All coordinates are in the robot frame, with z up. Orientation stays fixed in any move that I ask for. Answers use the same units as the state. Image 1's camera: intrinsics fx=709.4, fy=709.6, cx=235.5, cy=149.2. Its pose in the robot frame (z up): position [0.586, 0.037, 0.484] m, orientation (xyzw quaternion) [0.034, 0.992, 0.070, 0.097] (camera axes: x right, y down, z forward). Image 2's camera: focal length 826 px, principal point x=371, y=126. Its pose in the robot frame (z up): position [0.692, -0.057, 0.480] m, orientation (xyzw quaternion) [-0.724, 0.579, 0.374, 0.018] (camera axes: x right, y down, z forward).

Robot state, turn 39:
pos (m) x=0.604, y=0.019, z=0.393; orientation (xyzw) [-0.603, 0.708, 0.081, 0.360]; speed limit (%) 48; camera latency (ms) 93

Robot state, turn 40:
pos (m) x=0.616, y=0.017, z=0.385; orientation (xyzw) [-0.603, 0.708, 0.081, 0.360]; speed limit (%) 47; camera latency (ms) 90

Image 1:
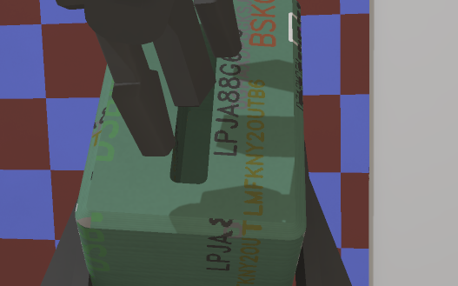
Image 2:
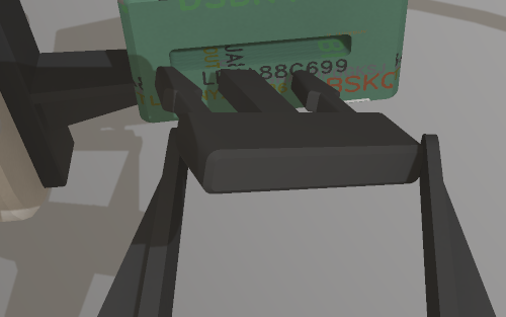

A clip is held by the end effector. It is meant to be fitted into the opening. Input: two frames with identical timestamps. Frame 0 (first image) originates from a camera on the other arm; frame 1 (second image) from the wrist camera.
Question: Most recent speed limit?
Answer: 47%

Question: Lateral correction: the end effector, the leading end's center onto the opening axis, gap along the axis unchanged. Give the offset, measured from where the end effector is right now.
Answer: x=0.001, y=-0.004, z=-0.004

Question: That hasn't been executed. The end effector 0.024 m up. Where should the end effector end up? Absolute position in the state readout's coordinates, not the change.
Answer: x=0.616, y=0.017, z=0.409
